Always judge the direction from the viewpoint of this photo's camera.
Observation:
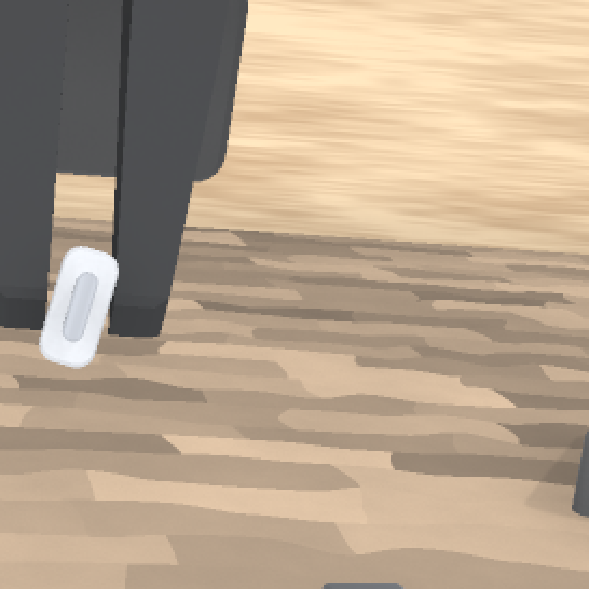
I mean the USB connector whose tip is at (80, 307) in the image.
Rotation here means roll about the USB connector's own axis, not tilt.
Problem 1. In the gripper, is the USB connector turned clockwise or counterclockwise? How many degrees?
12.1 deg clockwise

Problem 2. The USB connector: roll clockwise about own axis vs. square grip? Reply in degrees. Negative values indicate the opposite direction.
12.1
